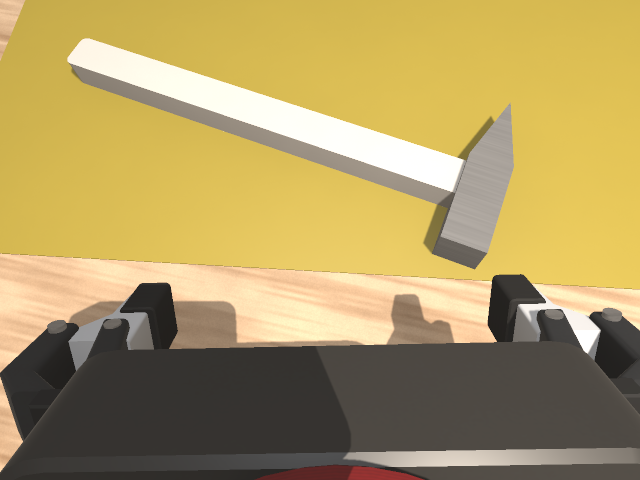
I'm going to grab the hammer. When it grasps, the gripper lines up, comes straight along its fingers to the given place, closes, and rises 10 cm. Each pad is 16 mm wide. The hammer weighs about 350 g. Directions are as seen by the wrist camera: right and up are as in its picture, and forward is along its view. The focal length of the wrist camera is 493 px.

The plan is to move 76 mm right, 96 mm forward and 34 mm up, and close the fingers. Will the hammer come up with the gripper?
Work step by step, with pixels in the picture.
Open fingertips: (375, 217) and (573, 212)
Their height above the table: 12 mm
Way in: clear.
The fingers overlap it by 24 mm from their tips.
Width at the pads: 32 mm
Once gripped, the pads press on it head-on.
Weight: about 350 g
Center of mass: (441, 181)
The pads can hold that.
Answer: Yes
